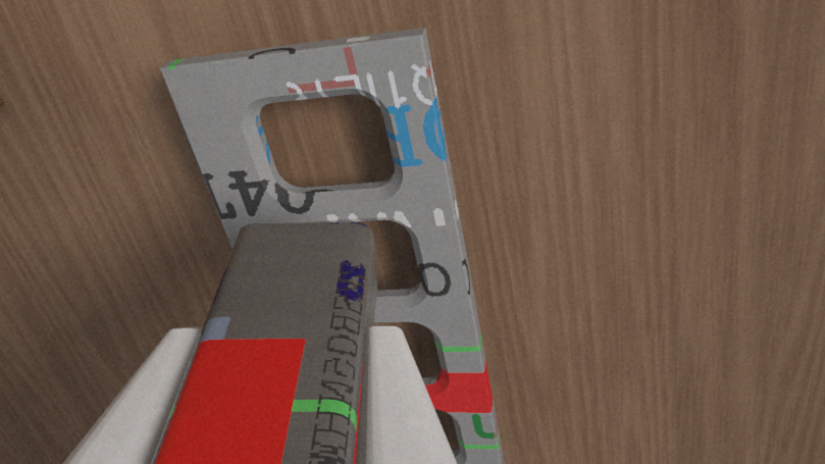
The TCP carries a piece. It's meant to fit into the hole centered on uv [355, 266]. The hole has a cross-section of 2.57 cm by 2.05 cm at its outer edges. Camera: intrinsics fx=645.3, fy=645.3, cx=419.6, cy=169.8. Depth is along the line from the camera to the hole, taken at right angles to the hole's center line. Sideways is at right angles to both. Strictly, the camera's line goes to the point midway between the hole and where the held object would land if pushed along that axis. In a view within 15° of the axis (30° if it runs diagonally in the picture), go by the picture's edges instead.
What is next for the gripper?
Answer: Tilt the piece's rear end 9 degrees left, pivoting on its leading end. Twist it 10 degrees counterclockwise, as seen from its rear end. Move the piece 8.4 mm right and 19.2 mm to the far side. Then push it straight in.
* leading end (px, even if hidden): (310, 260)
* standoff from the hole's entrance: 23.9 mm
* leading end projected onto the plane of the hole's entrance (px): (346, 183)
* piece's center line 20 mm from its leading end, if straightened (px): (267, 350)
